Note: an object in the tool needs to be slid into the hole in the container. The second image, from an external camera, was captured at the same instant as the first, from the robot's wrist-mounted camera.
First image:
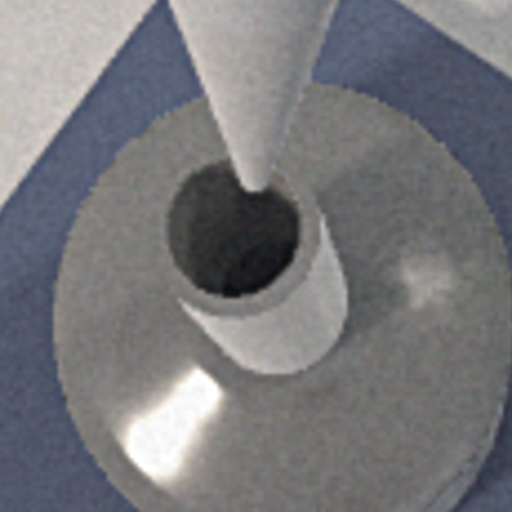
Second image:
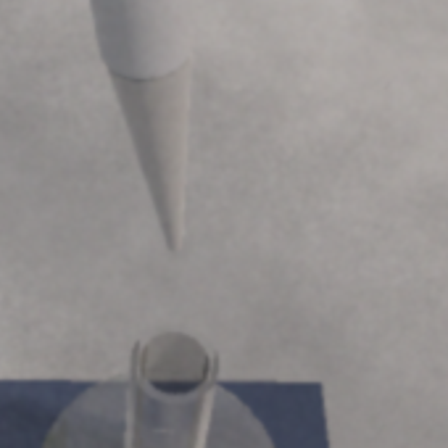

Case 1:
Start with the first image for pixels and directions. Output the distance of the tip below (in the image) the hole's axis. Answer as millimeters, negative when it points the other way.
1.5
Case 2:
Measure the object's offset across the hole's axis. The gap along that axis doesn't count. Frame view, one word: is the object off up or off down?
down
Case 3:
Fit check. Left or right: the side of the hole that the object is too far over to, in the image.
Right
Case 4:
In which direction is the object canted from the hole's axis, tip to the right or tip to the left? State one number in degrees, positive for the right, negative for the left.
-5
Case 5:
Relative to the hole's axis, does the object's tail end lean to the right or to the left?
Right
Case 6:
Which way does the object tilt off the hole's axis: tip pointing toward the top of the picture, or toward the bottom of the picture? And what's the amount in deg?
Down, 6 deg
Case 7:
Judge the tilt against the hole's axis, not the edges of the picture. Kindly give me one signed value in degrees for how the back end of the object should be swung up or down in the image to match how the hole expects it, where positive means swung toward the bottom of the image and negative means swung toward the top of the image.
+6°
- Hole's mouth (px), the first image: (233, 227)
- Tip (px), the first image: (255, 177)
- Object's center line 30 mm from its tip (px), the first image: (254, 43)
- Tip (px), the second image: (174, 245)
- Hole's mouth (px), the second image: (174, 362)
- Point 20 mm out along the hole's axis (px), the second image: (181, 308)
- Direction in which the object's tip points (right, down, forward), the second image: [0.16, 0.58, 0.80]
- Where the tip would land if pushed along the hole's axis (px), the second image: (164, 338)
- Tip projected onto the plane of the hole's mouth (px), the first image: (286, 243)
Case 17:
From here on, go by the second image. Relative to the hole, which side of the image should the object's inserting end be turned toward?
Left
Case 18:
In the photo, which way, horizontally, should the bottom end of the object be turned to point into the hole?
Left
